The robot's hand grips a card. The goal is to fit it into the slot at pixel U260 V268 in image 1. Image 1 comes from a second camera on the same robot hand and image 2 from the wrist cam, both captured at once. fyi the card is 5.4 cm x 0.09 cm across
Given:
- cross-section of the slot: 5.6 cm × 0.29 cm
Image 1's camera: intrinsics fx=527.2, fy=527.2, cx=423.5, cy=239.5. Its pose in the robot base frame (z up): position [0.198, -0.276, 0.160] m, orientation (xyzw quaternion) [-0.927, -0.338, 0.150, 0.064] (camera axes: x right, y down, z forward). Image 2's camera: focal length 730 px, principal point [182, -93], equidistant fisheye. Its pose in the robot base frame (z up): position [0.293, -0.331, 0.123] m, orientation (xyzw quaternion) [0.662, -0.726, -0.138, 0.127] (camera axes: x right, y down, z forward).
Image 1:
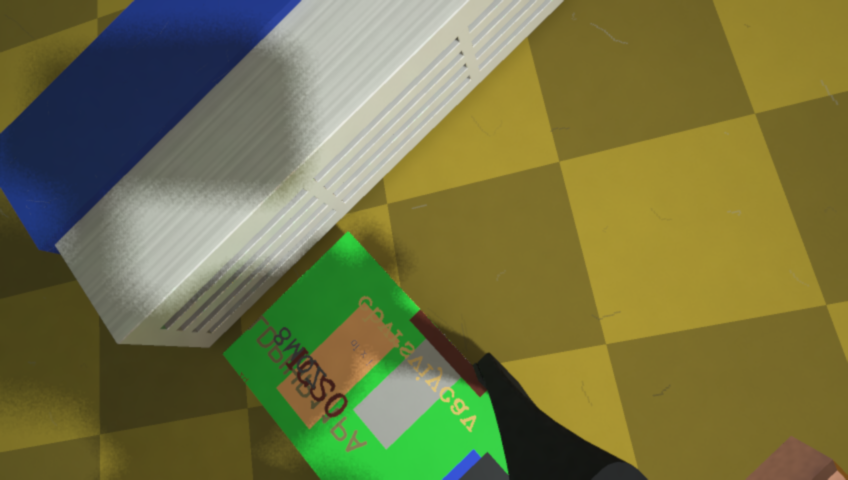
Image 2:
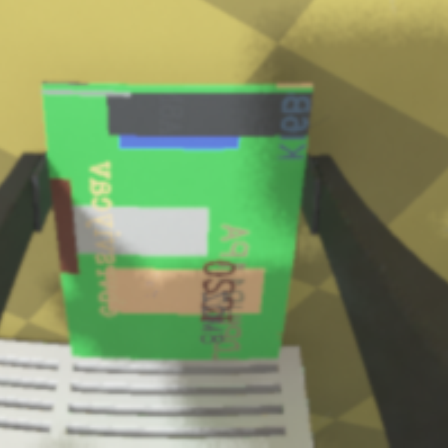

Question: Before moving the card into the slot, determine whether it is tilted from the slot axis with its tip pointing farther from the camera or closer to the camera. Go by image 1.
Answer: Closer

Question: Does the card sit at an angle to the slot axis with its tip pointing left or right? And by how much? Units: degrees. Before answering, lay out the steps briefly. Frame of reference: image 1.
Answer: Tip at [285, 292]
50 mm back along its center line: [393, 419]
If it were straight, that would be at [389, 421]
The difference has a component of 5.0 px right
At about 3.69 px/mm, that's 5.0 / 3.69 = 1.4 mm
Its back end leans asin(1.4 / 50) = 2° that way, so its tip points left
=> 2° left

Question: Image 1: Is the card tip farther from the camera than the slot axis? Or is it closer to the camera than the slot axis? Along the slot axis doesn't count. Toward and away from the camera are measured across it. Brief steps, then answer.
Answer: Image 1: tip at [285, 292], slot at [260, 268]
Image 2: tip at [175, 359], slot at [175, 390]
Let g be the gap along the axis, d the offset away from image 1's camera, and s the offset to the right in image 1
s ≈ 1.4 mm
In image 1 it looks 10.4 mm out along the axis: 0.88 g + 0.47 d = 10.4
In image 2 it looks 8.5 mm out along the axis: 0.51 g + 0.82 d + 0.25 s = 8.5
Solving: g = 9.7 mm, d = 3.9 mm
=> Farther
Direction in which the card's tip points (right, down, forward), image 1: [-0.68, -0.70, 0.23]
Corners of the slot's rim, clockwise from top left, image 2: [71, 382], [280, 383], [281, 392], [70, 390]
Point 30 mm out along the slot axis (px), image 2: [176, 329]
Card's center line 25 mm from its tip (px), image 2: [175, 298]
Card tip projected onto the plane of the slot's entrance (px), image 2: [175, 378]
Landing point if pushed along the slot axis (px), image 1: [267, 270]

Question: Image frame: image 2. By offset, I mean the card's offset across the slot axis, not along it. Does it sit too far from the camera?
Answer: Yes.

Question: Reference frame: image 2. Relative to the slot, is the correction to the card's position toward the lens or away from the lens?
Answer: Toward the lens
